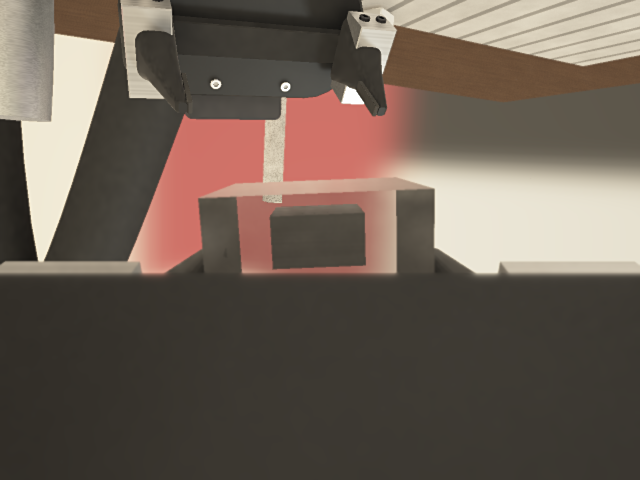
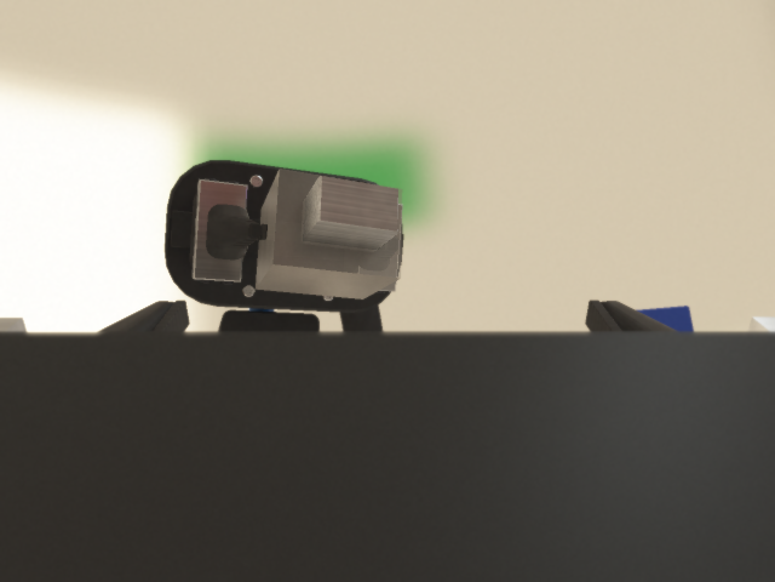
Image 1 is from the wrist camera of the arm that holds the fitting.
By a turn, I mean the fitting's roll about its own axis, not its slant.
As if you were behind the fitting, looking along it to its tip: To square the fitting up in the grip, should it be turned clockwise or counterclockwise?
Clockwise
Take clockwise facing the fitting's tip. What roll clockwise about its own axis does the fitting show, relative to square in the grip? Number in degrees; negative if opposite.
2
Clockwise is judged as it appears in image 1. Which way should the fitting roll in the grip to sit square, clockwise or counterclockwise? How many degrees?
Clockwise, 2 degrees
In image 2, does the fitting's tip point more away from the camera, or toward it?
Toward
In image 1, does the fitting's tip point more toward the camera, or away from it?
Away
